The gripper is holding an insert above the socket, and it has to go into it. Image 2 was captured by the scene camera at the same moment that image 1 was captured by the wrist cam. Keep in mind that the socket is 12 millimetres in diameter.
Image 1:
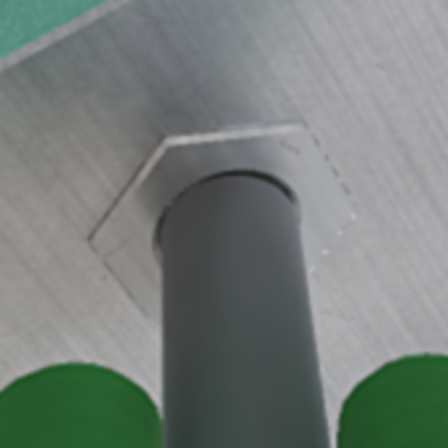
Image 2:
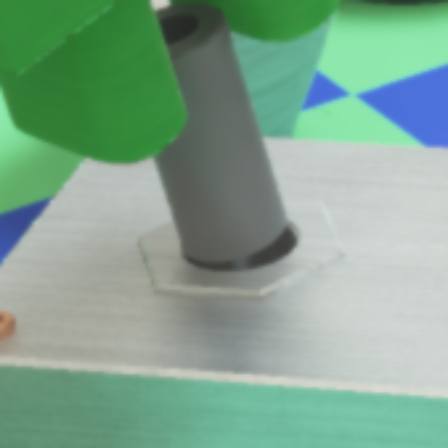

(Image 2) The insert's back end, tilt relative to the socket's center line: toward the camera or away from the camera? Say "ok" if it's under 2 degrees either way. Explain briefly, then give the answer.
If it were straight, the insert would be seen about 62° from end-on
It's seen about 59° from end-on
Its back end leans 62 - 59 = 3° toward the camera, so its tip points away from the camera
=> toward

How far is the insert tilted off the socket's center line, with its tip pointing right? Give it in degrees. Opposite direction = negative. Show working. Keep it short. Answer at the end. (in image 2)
Tip at (234, 230)
20 mm back along its center line: (185, 75)
If it were straight, that would be at (214, 65)
The difference has a component of 30.6 px left
At about 9.63 px/mm, that's 30.6 / 9.63 = 3.2 mm
Its back end leans asin(3.2 / 20) = 9° that way, so its tip points right
=> 9
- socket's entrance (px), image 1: (227, 230)
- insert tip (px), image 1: (230, 233)
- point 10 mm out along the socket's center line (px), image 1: (253, 328)
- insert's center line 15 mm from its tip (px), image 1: (241, 385)
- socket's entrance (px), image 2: (240, 241)
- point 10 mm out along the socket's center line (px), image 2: (230, 160)
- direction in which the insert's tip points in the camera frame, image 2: [0.19, 0.86, 0.47]
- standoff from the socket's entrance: 1.1 mm
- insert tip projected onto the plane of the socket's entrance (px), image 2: (235, 239)
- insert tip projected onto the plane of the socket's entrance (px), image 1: (228, 223)
